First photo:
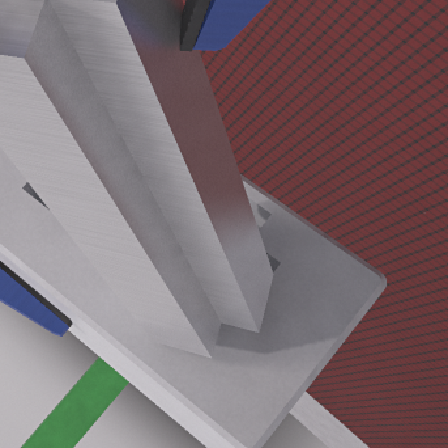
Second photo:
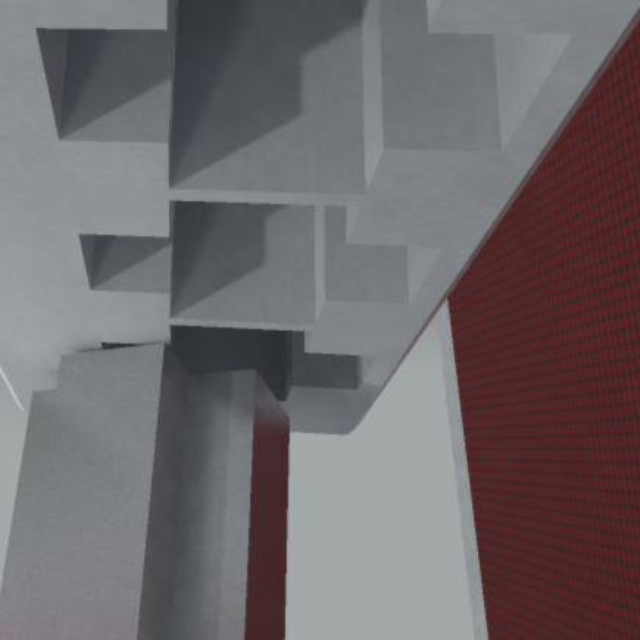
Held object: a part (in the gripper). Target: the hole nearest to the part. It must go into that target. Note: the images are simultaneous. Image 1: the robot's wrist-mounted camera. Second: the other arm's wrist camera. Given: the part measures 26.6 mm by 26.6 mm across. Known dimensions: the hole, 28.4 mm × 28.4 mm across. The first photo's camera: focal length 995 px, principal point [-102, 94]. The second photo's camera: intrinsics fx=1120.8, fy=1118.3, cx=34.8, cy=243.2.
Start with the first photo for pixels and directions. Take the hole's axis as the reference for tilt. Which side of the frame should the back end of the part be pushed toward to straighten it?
Right
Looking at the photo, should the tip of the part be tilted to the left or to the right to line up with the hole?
To the left.
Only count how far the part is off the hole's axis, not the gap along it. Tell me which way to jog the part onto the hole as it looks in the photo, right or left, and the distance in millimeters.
Right, 1.8 millimeters
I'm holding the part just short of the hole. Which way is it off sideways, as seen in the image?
Left.
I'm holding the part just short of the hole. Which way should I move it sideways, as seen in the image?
Right.
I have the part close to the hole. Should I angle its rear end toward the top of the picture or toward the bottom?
Bottom
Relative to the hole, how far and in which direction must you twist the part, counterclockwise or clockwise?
Twist it 22° clockwise.
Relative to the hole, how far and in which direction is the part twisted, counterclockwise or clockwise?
It's twisted 22° counterclockwise.
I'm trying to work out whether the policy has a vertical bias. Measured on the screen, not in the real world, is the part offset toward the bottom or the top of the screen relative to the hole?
Bottom
